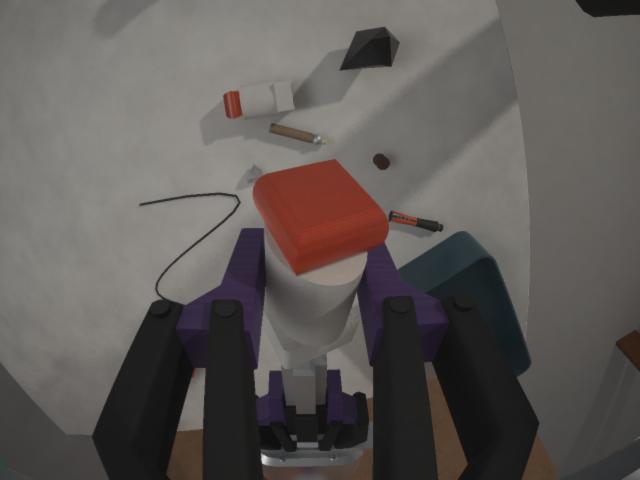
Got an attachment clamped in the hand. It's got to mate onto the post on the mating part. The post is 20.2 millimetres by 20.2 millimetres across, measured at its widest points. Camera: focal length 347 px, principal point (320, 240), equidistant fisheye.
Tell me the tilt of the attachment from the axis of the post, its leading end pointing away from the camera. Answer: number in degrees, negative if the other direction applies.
+10.6
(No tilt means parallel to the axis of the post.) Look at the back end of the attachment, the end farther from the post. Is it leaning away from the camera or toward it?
Toward it
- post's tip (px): (303, 354)
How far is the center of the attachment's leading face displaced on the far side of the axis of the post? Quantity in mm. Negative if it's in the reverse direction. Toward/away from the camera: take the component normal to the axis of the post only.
-8.8
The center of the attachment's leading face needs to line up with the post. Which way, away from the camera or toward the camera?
away
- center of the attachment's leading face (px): (302, 325)
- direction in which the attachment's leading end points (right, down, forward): [-0.11, 0.69, 0.72]
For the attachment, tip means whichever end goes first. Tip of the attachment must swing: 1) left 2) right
2
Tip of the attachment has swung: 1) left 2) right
1
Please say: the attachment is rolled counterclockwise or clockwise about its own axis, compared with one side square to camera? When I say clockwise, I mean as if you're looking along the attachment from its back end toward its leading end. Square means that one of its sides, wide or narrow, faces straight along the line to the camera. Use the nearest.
counterclockwise
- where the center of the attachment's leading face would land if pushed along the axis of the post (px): (304, 370)
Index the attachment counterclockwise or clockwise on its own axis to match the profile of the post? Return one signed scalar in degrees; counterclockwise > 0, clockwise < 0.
-26.3
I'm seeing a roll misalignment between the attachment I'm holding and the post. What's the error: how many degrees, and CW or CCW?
26.3° CCW
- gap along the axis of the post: 30.8 mm
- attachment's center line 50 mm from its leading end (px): (316, 223)
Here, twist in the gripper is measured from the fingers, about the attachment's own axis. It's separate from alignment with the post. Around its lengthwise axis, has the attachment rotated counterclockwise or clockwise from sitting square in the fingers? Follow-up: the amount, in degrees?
counterclockwise, 25.8°
